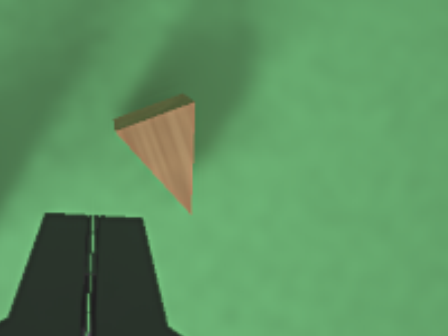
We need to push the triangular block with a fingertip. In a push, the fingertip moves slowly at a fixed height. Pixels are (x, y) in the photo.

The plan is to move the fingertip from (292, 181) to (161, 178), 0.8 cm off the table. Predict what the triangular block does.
It slides, and turns clockwise by about 50° (seen from above).

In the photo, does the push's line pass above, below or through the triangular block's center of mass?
Below it

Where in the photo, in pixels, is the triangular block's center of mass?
(162, 141)

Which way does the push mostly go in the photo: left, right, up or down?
left
